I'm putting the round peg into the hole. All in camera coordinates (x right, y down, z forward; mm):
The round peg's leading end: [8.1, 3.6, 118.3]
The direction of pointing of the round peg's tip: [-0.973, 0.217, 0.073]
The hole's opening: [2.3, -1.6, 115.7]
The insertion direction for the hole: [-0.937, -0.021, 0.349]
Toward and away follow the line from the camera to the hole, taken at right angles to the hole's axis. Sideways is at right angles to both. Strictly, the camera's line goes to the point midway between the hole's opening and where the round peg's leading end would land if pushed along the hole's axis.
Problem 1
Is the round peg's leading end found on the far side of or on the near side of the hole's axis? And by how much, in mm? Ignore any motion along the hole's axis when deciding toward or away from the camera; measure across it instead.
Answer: 4.5 mm to the far side
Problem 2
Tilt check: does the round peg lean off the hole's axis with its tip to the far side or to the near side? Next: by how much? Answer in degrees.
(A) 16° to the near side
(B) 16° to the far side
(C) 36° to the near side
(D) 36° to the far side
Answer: A
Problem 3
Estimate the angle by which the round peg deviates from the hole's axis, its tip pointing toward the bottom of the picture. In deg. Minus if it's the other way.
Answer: 14
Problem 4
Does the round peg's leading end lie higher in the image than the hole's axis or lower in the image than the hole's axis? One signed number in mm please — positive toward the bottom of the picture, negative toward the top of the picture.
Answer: 5.0
